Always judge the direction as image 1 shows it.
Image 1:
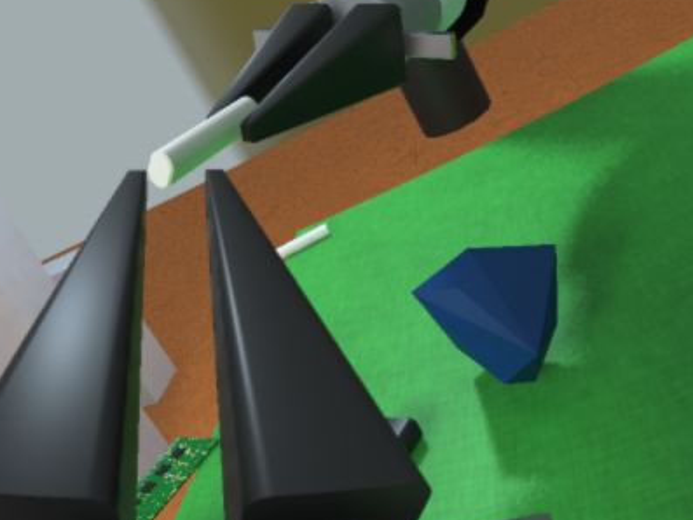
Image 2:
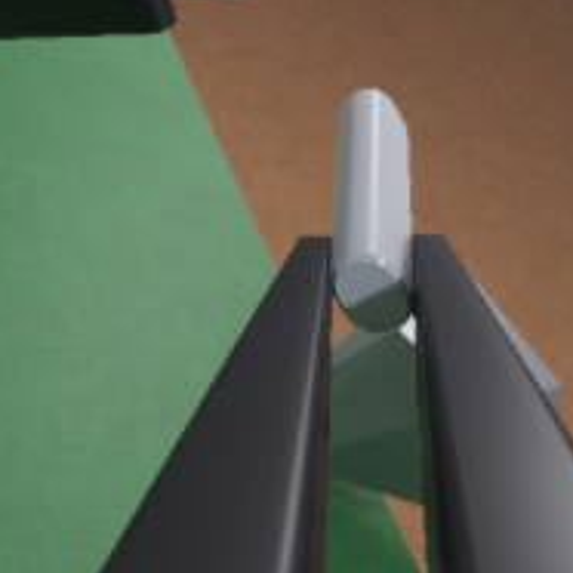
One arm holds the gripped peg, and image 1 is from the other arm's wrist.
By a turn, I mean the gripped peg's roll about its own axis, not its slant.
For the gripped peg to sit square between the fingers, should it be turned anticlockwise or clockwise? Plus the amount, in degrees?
26 degrees anticlockwise

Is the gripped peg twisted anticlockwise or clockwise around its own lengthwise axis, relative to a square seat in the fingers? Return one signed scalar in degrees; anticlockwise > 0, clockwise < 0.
-26
